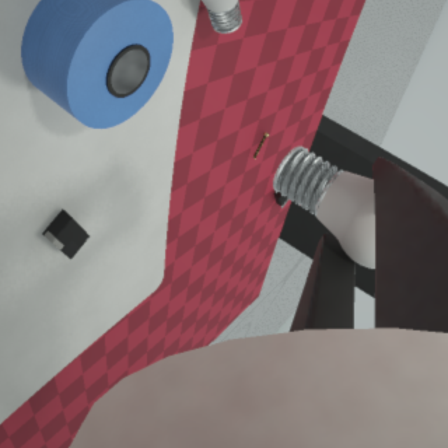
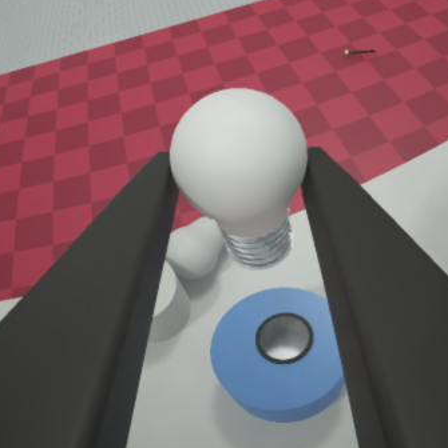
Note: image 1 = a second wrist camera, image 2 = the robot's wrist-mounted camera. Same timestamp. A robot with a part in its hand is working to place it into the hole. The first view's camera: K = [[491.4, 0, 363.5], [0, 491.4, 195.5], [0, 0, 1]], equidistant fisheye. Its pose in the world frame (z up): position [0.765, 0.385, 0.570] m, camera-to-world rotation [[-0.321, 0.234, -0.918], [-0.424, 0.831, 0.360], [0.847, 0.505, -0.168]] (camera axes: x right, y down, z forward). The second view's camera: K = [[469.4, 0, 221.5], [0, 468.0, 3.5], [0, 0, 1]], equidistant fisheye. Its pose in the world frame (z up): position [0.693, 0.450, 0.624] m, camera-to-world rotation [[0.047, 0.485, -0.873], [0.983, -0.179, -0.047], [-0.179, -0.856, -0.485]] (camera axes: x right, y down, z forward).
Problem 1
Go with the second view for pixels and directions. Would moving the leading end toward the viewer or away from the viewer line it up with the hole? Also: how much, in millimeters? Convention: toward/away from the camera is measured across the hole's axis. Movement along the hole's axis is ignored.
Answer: Toward, 0.2 mm
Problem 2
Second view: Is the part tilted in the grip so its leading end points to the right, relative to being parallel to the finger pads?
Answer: Yes
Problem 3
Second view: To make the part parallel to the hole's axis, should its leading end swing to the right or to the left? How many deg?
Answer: 0°
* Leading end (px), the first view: [287, 167]
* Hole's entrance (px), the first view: [129, 71]
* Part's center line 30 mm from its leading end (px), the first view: [367, 216]
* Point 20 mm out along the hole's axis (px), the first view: [164, 93]
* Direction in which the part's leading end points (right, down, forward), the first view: [-0.85, -0.51, 0.17]
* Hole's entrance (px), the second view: [284, 337]
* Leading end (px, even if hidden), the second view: [259, 243]
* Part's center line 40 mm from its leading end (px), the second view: [234, 138]
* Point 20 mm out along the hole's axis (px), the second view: [279, 319]
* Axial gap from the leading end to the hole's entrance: 75.4 mm
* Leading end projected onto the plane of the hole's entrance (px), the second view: [283, 337]
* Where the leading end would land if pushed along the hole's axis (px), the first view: [130, 71]
